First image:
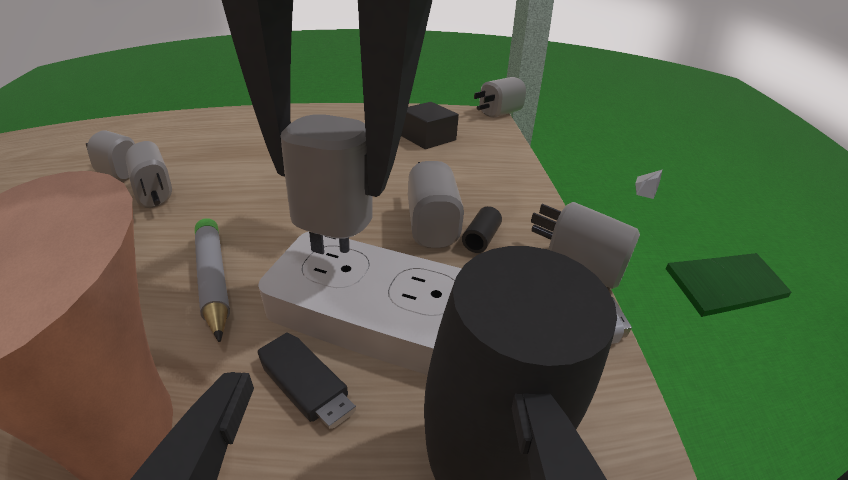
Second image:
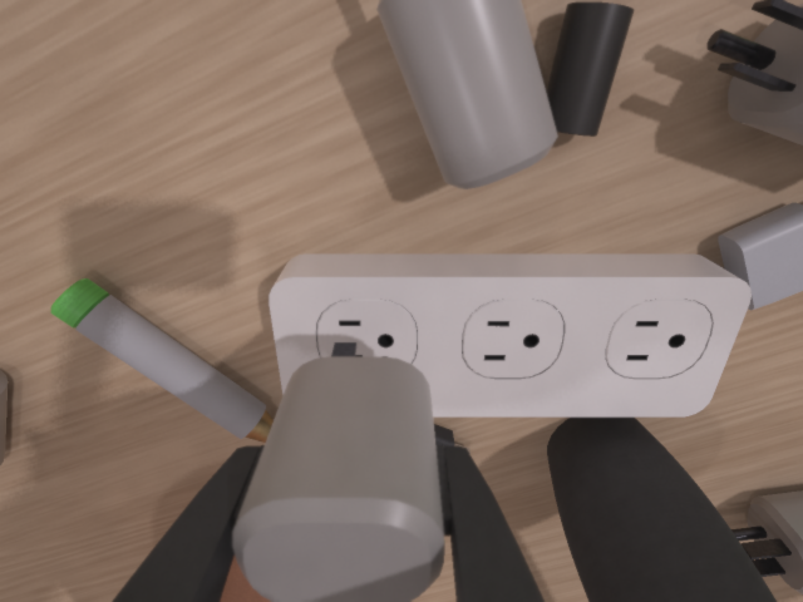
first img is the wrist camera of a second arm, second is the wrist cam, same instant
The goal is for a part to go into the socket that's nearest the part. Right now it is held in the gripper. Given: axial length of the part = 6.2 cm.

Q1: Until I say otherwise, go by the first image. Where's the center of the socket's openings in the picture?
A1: [335, 265]
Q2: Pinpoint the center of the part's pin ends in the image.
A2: [333, 247]
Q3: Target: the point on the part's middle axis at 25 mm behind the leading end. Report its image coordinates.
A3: [330, 203]
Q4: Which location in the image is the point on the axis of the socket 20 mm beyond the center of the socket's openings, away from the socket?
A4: [332, 232]
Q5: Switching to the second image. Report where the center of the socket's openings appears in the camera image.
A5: [367, 340]
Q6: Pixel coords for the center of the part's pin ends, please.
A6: [364, 361]
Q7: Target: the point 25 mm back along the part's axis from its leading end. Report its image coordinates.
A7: [357, 420]
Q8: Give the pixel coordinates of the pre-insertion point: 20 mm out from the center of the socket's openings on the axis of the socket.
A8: [362, 379]
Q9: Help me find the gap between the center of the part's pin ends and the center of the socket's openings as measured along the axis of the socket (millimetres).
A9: 11.4
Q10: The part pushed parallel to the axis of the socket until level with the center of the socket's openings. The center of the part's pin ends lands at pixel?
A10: [367, 341]
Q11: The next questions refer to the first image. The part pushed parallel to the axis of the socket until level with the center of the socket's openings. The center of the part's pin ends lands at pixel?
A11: [335, 265]
